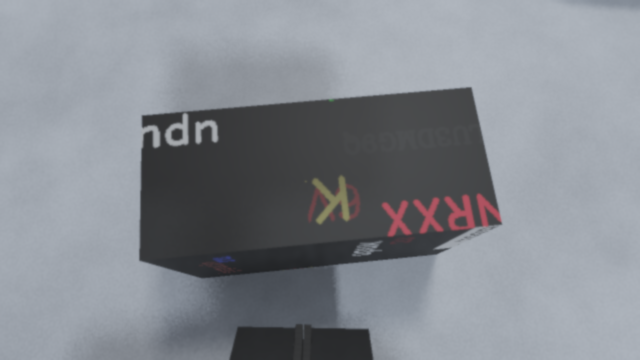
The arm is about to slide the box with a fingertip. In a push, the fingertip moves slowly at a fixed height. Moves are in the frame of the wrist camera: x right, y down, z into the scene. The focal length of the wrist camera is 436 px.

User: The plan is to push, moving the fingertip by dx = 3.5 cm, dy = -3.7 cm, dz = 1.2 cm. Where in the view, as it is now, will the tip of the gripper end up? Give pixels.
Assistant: [427, 208]

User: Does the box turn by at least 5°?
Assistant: Yes.

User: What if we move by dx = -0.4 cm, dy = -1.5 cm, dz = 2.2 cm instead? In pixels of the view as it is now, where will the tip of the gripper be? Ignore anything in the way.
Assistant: [291, 280]

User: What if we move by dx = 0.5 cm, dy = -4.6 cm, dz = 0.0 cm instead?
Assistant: [324, 179]

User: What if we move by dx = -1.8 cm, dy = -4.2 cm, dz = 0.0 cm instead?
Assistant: [231, 193]

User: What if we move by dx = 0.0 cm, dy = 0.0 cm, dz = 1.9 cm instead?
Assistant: [305, 333]
